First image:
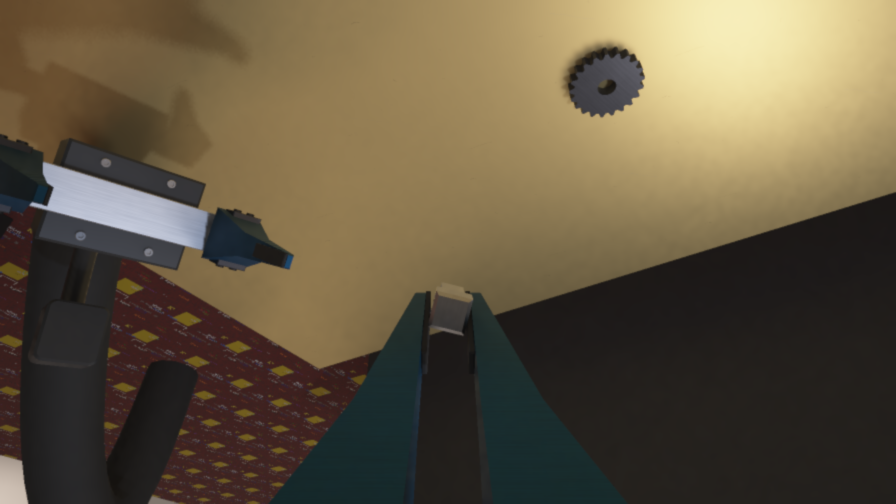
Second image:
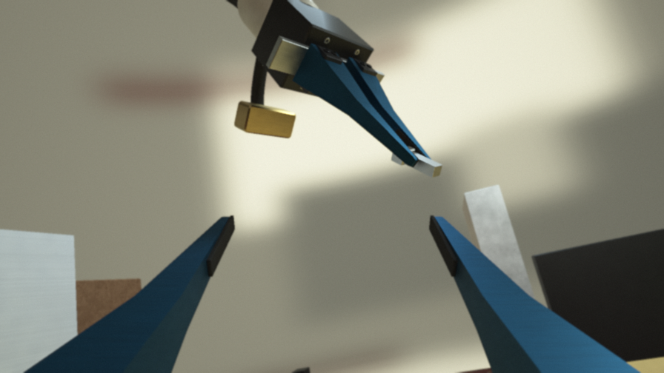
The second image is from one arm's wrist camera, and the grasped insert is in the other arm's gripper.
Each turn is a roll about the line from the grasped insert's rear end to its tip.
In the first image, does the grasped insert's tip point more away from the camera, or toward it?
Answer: away

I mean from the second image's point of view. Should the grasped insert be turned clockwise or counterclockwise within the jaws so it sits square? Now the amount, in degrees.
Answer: clockwise, 13.8 degrees

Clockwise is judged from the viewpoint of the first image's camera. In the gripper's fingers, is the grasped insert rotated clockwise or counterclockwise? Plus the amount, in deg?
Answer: clockwise, 13.8 degrees

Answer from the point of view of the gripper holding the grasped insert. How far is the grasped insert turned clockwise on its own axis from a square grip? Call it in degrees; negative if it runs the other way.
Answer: 13.8
